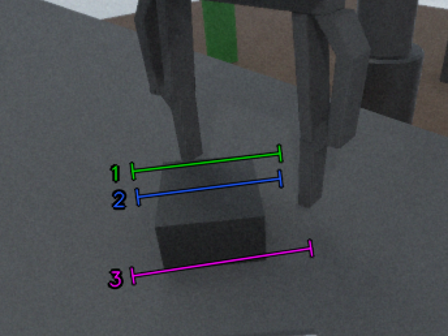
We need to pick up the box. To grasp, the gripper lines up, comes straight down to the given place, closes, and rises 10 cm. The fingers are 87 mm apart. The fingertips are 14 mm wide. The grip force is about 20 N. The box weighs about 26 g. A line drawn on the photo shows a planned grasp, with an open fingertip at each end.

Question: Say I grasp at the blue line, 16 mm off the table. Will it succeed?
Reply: Yes
